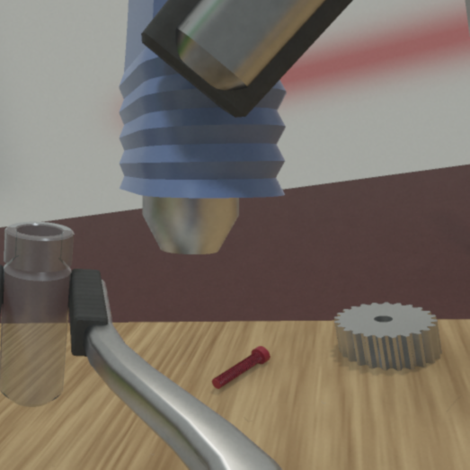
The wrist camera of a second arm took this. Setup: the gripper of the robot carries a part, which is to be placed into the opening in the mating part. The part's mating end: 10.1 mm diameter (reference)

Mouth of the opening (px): [39, 229]
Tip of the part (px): [189, 249]
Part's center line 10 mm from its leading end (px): [189, 158]
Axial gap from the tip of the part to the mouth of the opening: 14.1 mm
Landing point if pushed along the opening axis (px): [175, 367]
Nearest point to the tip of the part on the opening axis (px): [43, 168]
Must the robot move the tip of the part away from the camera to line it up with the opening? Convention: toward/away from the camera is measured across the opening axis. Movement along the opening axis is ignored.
Yes
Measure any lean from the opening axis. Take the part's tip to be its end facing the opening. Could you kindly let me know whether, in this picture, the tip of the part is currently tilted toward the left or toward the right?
The tip is tilted toward the right.
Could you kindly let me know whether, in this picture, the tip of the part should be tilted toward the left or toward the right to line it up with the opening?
The tip should be tilted toward the left.
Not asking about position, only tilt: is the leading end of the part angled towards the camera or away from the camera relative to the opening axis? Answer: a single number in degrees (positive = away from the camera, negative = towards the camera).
-7.0
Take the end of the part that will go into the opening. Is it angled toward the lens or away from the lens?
Toward the lens
